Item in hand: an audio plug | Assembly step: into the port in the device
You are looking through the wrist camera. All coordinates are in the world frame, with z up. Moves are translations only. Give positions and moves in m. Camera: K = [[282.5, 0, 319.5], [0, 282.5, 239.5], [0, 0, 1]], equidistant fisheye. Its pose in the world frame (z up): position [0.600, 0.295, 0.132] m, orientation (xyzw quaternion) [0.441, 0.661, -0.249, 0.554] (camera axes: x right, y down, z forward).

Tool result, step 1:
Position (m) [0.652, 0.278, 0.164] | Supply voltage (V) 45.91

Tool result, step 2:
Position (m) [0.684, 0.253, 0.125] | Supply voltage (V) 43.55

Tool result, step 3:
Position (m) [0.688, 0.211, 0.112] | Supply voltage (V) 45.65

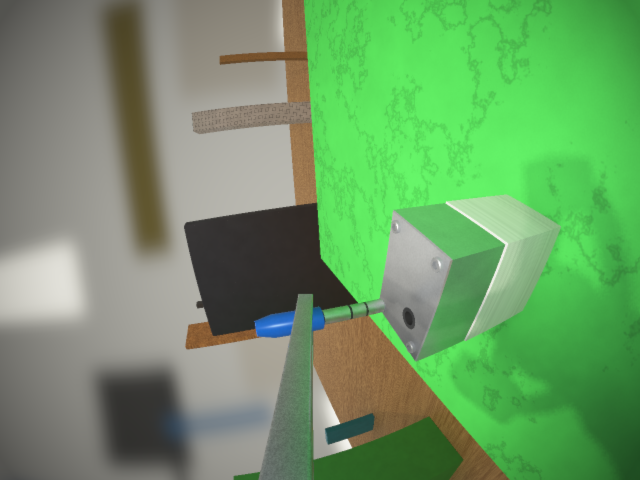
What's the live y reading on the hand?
0.211 m

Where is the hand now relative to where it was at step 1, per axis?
[0.036, -0.067, -0.052]

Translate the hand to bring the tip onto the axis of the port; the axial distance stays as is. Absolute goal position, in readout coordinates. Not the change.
[0.691, 0.221, 0.112]
